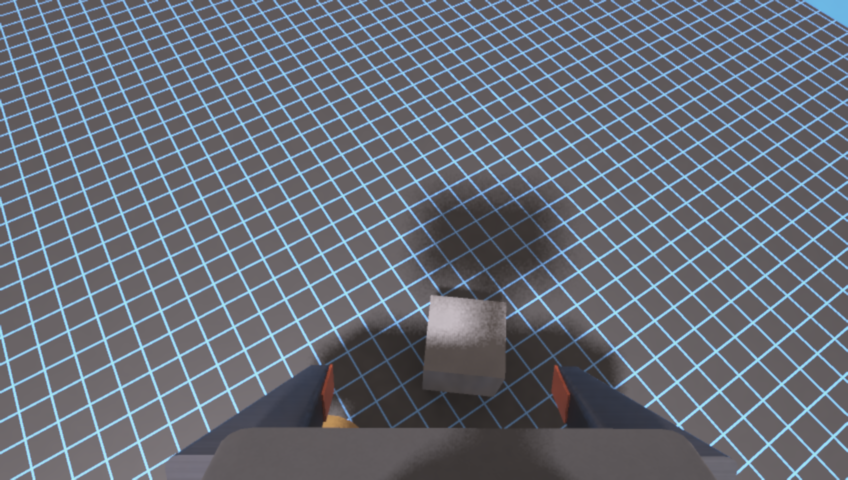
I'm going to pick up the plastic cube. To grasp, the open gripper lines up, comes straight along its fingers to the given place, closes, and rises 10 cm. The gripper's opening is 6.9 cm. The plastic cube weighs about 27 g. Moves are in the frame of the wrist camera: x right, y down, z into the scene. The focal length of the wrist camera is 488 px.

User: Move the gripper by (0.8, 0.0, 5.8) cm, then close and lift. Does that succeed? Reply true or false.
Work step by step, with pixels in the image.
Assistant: Open fingertips: (376, 339) and (535, 339)
Their height above the table: 1.1 cm
Way in: clear.
The fingers overlap it by 2.9 cm from their tips.
Width at the pads: 3.1 cm
Once gripped, the pads press on it head-on.
Weight: about 27 g
Center of mass: (463, 347)
The pads can hold that.
Answer: true

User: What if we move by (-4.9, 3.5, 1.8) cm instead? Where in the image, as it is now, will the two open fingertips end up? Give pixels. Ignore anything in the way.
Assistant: (204, 462) and (401, 463)

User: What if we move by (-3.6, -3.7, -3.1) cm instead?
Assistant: (167, 262) and (443, 264)

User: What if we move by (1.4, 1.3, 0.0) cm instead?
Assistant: (379, 418) and (598, 419)
